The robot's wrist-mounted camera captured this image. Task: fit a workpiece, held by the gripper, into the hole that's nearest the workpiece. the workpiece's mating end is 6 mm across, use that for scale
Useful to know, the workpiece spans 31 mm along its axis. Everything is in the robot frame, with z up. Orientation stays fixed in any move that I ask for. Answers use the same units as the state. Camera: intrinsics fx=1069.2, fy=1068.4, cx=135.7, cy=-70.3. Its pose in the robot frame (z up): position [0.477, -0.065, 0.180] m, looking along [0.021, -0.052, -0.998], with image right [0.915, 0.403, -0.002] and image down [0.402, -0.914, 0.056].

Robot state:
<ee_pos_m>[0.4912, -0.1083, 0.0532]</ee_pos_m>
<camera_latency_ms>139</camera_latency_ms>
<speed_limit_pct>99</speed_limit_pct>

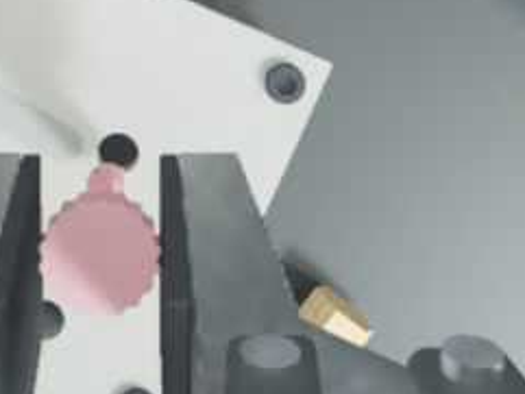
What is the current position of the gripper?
[0.4912, -0.1083, 0.0532]
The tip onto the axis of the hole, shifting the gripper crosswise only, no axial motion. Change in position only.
[0.0003, 0.0029, 0.0000]
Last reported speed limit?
99%
